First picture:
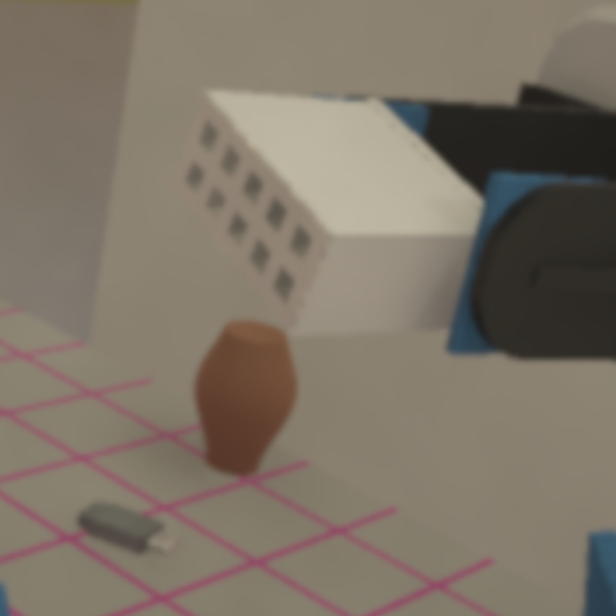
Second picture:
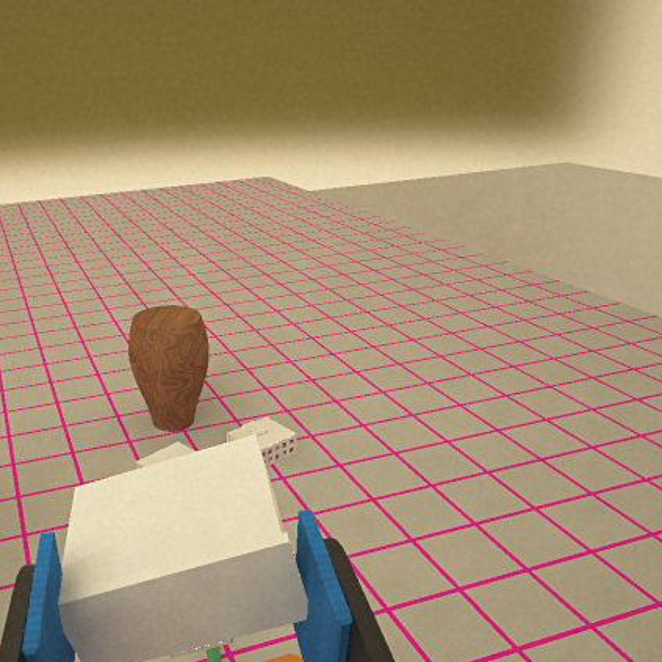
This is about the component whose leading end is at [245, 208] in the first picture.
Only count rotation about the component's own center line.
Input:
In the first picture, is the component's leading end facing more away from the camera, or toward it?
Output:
toward
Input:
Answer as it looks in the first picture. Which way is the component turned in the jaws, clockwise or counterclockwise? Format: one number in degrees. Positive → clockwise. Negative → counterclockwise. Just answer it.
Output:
+15
